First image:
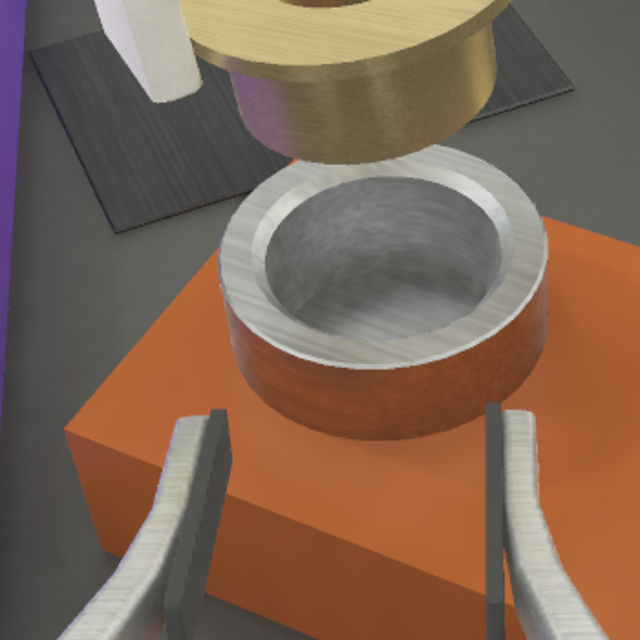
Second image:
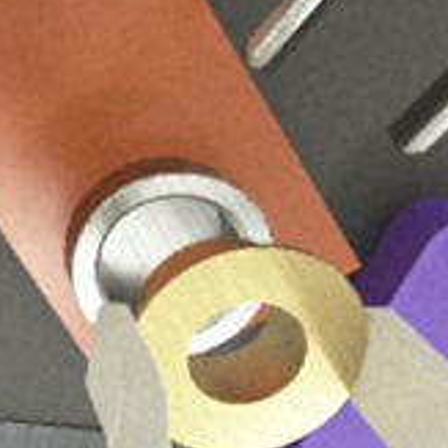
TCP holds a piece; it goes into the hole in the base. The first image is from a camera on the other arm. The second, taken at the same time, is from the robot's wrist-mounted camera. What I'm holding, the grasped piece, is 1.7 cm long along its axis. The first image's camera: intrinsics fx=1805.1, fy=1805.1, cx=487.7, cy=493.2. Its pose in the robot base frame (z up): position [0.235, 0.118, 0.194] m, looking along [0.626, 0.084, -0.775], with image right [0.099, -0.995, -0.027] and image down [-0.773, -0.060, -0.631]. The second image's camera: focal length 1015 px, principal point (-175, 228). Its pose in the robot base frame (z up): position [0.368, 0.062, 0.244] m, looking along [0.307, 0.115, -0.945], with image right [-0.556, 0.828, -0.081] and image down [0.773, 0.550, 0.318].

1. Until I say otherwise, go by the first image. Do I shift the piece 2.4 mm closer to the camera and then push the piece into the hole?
No. That move goes the wrong way. Swing the piece's tail end 4.5° right and 2.9° closer to the camera, pivoting on its leading end. Shift the piece 2.4 mm farther from the camera. Then slide it straight in.

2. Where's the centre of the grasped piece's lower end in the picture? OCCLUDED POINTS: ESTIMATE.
(367, 82)

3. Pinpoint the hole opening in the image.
(382, 246)

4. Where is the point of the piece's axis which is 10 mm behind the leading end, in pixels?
(352, 6)

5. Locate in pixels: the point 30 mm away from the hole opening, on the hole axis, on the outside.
(363, 50)

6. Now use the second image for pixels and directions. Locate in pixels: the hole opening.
(173, 268)

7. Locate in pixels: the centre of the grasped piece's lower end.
(215, 309)

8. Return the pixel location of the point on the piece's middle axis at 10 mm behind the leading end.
(233, 336)

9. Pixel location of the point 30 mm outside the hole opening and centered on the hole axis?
(213, 326)

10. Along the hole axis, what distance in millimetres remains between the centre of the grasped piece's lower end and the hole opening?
27.3 mm

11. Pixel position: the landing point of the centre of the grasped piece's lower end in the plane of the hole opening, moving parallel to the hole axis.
(178, 258)

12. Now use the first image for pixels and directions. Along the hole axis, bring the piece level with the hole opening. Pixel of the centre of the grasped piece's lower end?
(384, 259)

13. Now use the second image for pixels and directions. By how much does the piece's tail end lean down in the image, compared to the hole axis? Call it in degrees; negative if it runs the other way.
4.4
